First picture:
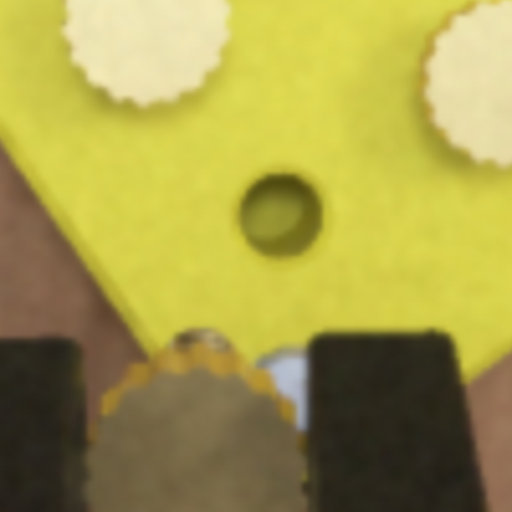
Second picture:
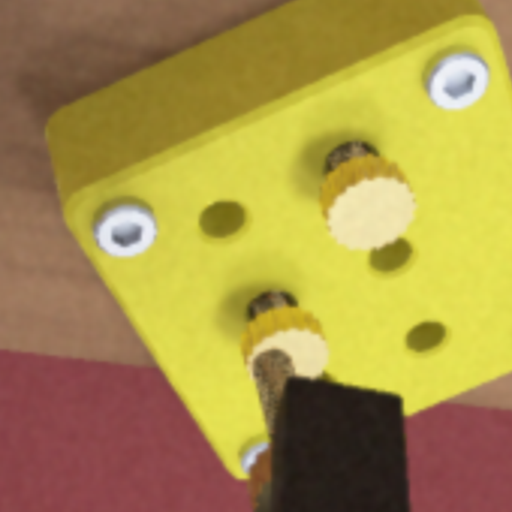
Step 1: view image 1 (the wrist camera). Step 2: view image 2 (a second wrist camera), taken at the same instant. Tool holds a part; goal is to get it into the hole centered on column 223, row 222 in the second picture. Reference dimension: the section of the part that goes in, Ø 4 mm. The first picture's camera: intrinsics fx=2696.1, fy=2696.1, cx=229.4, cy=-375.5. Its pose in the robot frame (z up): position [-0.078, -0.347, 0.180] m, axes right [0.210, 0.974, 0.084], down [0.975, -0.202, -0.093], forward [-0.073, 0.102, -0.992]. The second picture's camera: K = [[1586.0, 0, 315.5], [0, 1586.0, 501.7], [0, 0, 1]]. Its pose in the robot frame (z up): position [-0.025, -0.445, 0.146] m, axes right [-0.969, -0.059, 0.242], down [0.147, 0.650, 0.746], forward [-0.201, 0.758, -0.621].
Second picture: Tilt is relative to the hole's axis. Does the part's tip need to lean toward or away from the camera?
It needs to lean toward the camera.
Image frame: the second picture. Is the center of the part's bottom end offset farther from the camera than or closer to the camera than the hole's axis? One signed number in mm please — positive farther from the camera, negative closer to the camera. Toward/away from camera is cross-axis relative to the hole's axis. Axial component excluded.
-7.9
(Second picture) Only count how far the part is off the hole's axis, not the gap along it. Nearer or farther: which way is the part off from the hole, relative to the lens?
Nearer
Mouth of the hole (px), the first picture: [282, 217]
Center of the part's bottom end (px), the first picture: [200, 365]
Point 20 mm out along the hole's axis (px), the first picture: [321, 264]
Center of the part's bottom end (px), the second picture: [271, 363]
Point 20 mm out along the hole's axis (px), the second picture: [264, 349]
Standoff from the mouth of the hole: 29.7 mm
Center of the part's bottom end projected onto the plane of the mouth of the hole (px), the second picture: [207, 166]
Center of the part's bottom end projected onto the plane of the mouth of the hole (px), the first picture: [163, 276]
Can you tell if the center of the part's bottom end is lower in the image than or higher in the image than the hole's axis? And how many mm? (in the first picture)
Lower, 3.4 mm
